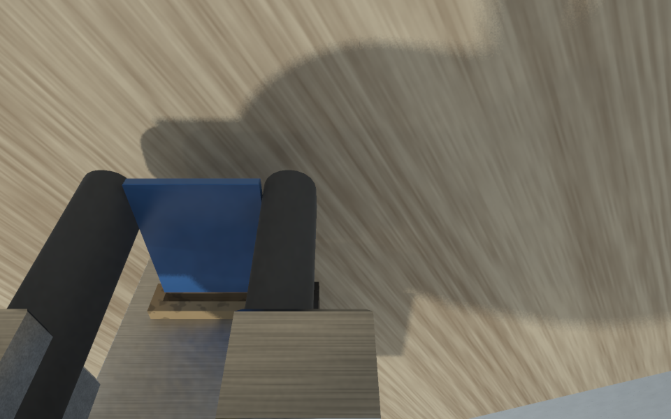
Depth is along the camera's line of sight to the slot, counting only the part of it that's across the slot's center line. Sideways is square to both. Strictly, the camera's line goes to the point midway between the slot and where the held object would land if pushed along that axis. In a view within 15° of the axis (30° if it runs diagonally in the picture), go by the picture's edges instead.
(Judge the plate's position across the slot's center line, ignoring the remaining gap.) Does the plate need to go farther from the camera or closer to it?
Closer to the camera, by 0.8 mm.
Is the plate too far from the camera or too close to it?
Too far from the camera, by 0.8 mm.
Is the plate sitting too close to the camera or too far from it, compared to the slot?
Too far
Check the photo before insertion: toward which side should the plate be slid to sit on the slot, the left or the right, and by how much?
The left, 0.8 mm
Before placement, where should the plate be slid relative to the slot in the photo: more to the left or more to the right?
It should be slid more to the left.
